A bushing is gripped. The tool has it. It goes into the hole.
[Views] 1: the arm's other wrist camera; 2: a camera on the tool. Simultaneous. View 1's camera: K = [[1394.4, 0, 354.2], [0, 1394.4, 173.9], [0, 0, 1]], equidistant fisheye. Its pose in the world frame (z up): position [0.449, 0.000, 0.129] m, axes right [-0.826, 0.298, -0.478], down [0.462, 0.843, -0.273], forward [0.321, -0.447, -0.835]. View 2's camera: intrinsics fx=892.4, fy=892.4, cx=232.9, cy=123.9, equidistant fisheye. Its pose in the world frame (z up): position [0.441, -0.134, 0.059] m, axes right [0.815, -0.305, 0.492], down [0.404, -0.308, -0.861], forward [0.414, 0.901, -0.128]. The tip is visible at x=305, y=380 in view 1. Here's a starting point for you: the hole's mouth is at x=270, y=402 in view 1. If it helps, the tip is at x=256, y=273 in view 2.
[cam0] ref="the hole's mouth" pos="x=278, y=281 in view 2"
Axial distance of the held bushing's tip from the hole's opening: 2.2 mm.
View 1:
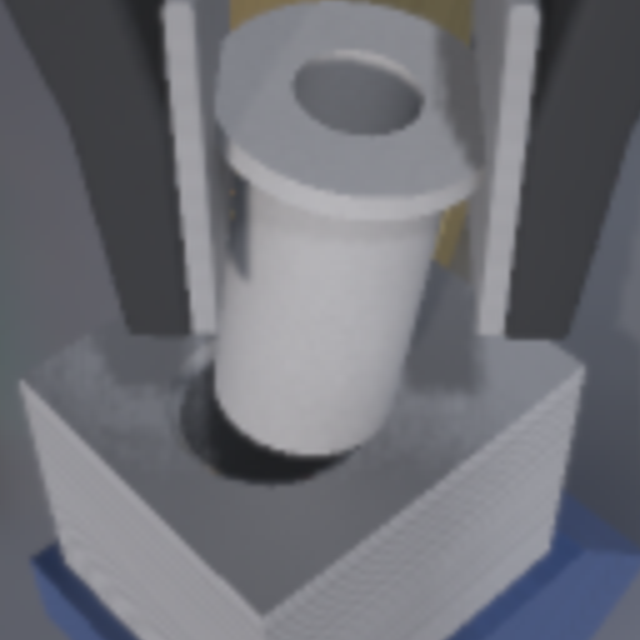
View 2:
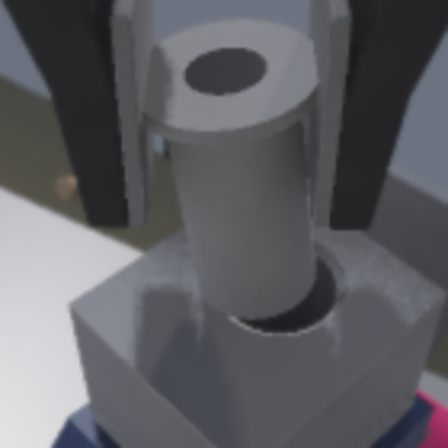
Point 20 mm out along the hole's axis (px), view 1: x=261, y=229
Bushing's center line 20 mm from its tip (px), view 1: x=336, y=213
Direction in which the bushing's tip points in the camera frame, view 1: [-0.14, 0.72, 0.68]
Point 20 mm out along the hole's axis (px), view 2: x=286, y=170
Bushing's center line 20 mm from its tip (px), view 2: x=238, y=155
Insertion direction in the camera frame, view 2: [-0.01, 0.76, 0.65]
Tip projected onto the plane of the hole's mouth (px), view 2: x=256, y=284
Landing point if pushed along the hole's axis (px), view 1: x=305, y=397
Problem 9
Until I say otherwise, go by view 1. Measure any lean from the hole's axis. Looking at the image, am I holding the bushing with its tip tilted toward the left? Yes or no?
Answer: Yes
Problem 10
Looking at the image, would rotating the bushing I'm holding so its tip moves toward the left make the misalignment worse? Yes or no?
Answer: Yes
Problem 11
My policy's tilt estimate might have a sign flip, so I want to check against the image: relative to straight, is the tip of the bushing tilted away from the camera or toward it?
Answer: The tip is tilted away from the camera.
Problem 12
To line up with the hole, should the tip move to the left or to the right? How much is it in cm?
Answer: 0.3 cm left
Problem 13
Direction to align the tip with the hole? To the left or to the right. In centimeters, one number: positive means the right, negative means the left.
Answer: -0.3
